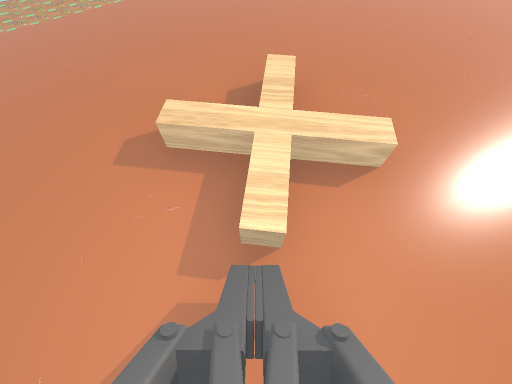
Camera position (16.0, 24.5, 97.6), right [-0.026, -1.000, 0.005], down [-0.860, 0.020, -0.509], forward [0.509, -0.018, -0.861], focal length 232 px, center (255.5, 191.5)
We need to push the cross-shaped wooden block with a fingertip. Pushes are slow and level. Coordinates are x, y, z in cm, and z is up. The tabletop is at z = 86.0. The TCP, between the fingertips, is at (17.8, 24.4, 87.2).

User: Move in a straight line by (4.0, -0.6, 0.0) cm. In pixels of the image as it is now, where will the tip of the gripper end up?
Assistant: (264, 198)

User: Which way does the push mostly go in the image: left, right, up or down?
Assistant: up

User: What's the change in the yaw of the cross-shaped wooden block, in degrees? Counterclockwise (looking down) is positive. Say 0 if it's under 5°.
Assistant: 0

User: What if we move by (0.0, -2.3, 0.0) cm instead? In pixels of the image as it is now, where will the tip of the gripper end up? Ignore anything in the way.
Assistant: (308, 279)

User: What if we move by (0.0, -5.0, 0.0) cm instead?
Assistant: (370, 277)

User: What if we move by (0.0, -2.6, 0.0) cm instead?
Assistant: (315, 279)

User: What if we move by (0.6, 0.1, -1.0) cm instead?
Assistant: (252, 270)

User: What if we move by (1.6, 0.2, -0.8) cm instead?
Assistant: (249, 250)
